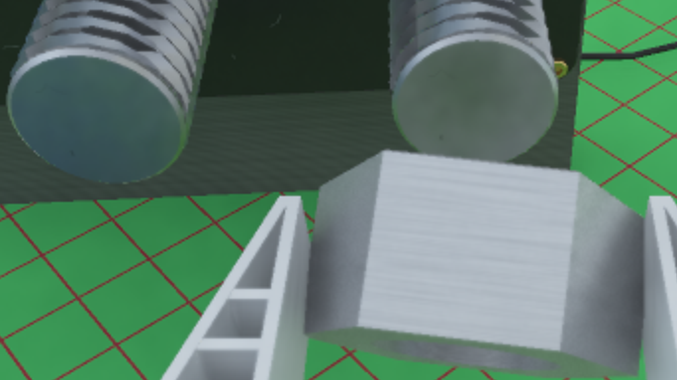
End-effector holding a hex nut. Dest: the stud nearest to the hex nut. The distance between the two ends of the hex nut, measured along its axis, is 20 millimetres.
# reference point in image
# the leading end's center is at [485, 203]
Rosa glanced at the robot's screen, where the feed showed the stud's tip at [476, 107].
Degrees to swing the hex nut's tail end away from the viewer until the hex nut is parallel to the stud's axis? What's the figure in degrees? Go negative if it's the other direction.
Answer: -31

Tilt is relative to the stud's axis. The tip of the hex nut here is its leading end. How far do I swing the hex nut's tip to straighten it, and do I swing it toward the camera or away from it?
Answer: 31°, away from the camera

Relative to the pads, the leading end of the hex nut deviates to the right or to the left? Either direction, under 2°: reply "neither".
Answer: Right

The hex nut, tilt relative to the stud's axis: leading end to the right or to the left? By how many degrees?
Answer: Right, 13°

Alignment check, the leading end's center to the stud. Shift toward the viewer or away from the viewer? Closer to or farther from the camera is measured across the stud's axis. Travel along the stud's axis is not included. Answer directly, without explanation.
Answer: Toward

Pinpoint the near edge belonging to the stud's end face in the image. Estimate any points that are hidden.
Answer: [469, 40]

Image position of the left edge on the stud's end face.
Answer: [397, 115]

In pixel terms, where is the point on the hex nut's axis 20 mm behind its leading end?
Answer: [466, 352]

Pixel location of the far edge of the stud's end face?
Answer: [482, 166]

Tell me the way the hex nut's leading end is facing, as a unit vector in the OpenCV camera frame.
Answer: [0.13, -0.98, 0.17]

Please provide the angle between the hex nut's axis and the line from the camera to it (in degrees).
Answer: 75°

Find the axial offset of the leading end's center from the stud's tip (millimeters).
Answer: 13.6 mm

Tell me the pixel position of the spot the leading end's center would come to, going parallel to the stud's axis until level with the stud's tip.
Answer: [478, 137]

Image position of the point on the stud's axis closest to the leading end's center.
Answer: [482, 173]
